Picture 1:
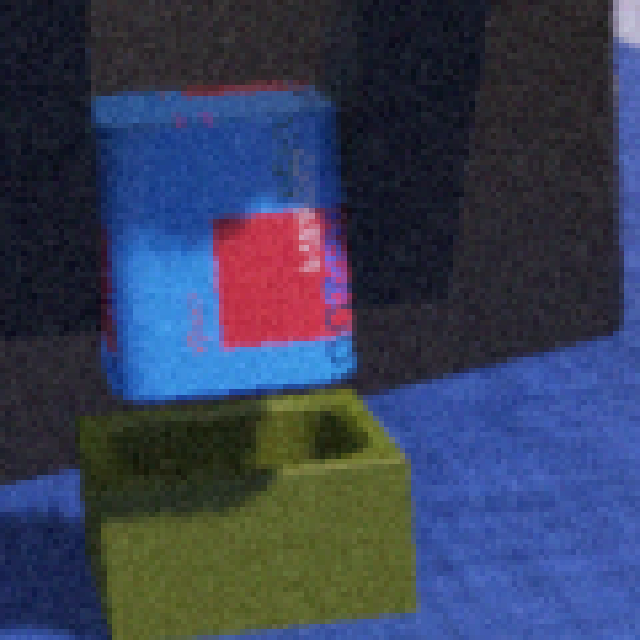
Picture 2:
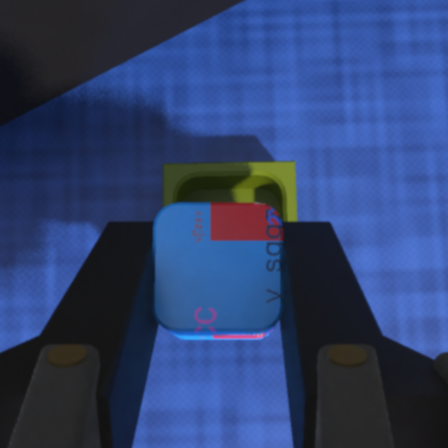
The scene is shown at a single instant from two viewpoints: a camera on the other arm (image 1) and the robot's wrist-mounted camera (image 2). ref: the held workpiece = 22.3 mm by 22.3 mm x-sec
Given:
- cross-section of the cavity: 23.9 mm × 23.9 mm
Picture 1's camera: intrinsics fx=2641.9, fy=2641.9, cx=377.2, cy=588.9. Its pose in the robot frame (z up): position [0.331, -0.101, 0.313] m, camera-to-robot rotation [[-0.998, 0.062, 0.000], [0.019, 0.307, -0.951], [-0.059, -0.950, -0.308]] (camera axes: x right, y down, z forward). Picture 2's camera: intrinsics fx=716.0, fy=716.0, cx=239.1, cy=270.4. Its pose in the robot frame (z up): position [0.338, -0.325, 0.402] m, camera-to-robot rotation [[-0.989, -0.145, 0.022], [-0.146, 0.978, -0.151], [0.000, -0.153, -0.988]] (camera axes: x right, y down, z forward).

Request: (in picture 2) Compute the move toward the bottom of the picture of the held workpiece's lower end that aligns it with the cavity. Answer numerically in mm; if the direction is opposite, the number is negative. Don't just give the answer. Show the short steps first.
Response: Bottom at (221, 285), cavity at (230, 226)
Gap along the axis ≈ 10.3 mm
Pushed straight in, it lands at (222, 291)
Its miss has a component of 64.9 px toward the bottom of the picture
Scale that way ≈ 4.47 px/mm
Offset = 64.9 / 4.47 = 14.5 mm
So: -14.5
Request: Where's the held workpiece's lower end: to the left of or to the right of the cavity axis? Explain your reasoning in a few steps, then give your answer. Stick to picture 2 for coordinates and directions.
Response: Bottom at (221, 285), cavity at (230, 226)
Gap along the axis ≈ 10.3 mm
Pushed straight in, it lands at (222, 291)
Its miss has a component of 7.4 px to the left
Scale that way ≈ 4.54 px/mm
Offset = 7.4 / 4.54 = 1.6 mm
So: Left
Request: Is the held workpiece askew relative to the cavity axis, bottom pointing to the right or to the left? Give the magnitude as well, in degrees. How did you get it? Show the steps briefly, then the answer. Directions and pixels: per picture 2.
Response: Bottom at (221, 285)
20 mm back along its center line: (218, 270)
If it were straight, that would be at (218, 270)
The difference has a component of 0.0 px to the left
At about 5.65 px/mm, that's 0.0 / 5.65 = 0.0 mm
Its tail end leans asin(0.0 / 20) = 0° that way
So: 0 degrees
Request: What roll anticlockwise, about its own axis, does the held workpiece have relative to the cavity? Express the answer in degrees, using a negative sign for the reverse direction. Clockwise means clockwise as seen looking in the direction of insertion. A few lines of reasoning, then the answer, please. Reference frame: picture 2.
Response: Across its bottom, its midline runs from (169, 285) to (273, 285)
Matched to the cavity, that would run from (169, 286) to (273, 284)
So it's rolled about 1° clockwise
So: -1
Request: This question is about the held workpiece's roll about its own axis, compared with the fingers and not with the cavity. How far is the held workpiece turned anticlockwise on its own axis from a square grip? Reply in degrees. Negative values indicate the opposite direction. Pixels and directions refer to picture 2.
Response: 0
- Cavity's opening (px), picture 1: (234, 436)
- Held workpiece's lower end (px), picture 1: (226, 368)
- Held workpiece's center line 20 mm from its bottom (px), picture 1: (209, 155)
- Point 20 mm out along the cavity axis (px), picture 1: (218, 239)
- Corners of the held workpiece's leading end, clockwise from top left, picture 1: (105, 355), (321, 335), (355, 382), (121, 405)
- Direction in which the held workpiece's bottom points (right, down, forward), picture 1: [0.06, 0.95, 0.31]
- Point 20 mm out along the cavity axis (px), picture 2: (228, 204)
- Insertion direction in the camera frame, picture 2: [0.00, 0.15, 0.99]
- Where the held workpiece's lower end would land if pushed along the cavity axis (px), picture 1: (234, 474)
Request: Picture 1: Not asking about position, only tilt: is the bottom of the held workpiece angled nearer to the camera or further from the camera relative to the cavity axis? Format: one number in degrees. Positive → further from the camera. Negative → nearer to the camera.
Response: 0
